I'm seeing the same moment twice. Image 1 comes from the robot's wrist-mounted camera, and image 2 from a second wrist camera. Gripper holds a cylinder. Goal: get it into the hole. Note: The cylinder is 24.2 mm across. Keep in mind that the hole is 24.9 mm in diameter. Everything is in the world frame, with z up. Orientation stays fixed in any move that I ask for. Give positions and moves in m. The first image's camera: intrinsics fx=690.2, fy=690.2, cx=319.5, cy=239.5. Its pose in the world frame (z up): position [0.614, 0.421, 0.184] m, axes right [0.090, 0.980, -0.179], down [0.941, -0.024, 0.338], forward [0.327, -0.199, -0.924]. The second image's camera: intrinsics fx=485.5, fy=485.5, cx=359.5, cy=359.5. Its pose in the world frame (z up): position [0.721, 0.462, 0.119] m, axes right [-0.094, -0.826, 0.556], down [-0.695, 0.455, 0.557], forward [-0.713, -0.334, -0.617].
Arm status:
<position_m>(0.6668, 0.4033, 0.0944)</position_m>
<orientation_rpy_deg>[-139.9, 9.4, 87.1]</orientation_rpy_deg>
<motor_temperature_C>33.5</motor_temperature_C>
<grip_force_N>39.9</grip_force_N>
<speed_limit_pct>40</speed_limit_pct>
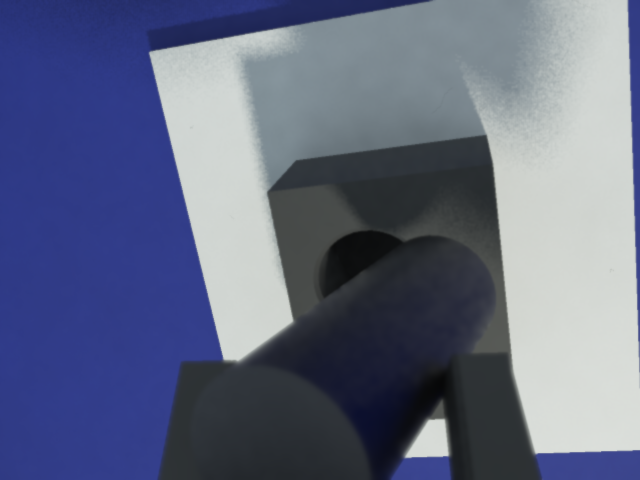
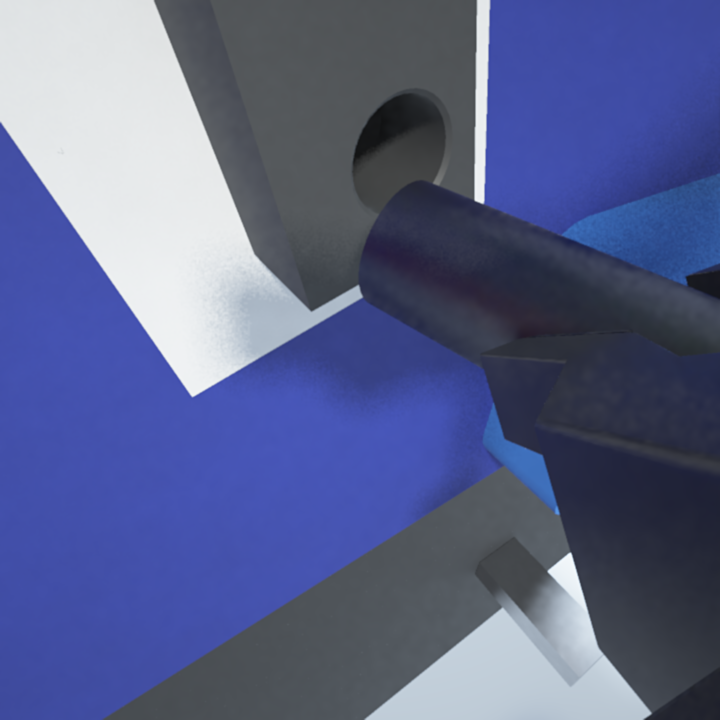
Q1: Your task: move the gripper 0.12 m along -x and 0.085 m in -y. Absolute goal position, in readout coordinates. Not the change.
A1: (0.5468, 0.3183, 0.0944)
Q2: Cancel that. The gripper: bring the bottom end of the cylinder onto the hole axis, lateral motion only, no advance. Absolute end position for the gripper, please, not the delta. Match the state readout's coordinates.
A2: (0.6722, 0.3878, 0.0944)
